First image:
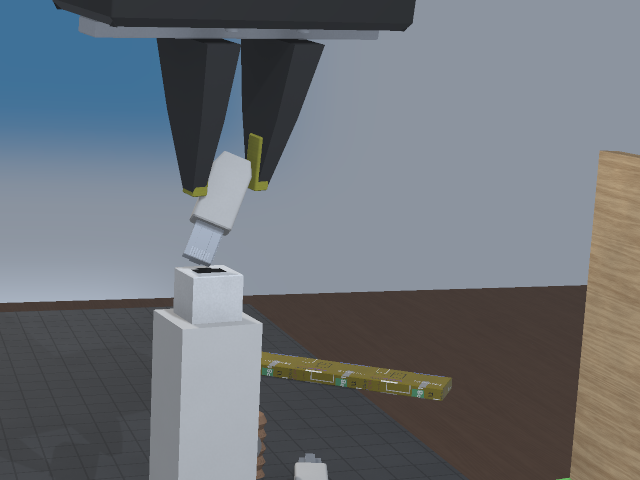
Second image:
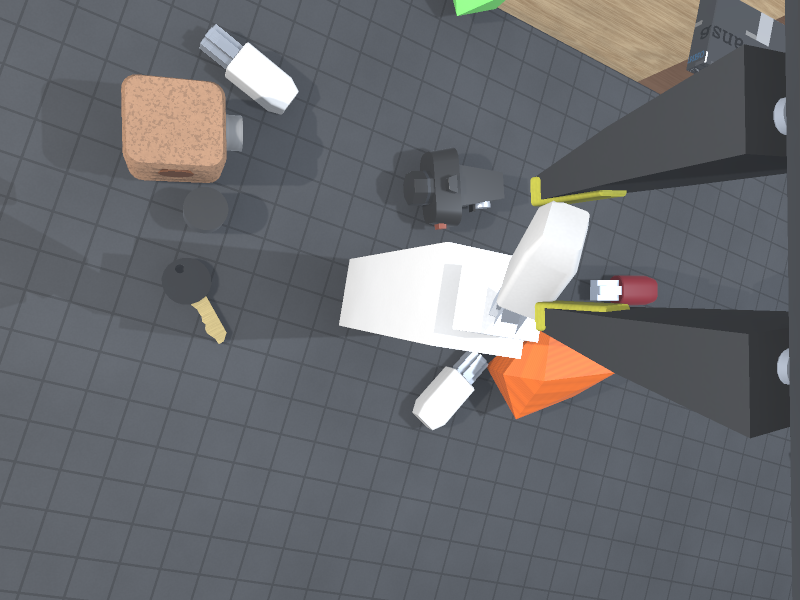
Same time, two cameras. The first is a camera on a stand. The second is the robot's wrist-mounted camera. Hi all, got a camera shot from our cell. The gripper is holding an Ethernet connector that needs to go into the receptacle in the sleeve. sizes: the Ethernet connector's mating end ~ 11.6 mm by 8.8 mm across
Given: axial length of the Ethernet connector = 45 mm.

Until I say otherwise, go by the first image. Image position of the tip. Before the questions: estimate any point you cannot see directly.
[196, 260]
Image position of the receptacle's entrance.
[208, 270]
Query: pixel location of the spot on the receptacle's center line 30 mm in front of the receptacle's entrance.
[211, 195]
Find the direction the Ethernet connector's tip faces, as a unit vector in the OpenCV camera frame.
[-0.33, 0.90, -0.28]
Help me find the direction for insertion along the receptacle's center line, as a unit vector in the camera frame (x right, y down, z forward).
[-0.05, 0.98, 0.17]
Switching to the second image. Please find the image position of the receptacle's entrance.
[514, 302]
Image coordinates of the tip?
[508, 314]
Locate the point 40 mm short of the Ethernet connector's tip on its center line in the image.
[558, 237]
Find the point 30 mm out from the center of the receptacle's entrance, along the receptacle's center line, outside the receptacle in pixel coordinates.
[577, 305]
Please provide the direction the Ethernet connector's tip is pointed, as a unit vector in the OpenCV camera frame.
[-0.14, 0.48, 0.87]
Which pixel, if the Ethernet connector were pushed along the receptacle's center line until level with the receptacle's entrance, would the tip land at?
[502, 314]
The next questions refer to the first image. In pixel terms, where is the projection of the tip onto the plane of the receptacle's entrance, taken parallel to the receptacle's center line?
[196, 269]
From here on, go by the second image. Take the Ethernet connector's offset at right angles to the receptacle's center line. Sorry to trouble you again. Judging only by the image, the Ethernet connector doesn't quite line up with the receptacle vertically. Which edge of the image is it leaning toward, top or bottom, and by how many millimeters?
Bottom, 3.6 mm
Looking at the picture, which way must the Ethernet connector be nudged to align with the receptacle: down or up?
Up
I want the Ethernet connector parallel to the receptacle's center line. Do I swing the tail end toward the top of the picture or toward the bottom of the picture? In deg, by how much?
Down, 28°
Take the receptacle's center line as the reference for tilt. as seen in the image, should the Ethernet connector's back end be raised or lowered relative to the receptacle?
it should be lowered.
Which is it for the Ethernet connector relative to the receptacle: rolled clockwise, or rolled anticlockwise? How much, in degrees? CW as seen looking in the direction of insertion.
Clockwise, 18°
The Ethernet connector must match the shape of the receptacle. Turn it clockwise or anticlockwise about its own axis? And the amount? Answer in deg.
Anticlockwise, 18°
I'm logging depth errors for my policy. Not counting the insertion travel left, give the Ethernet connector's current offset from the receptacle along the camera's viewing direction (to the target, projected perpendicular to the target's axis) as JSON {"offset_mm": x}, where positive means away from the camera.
{"offset_mm": -4.0}
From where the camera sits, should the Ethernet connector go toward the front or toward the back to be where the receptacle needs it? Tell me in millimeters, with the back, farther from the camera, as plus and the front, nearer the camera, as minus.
+4.0 mm
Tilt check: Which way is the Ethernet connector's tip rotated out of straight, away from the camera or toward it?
The tip is rotated 13° away from the camera.
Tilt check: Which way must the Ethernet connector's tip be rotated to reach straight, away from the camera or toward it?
The tip must be rotated 13° toward the camera.
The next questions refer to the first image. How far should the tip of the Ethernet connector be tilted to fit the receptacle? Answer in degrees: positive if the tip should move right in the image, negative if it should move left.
+19°
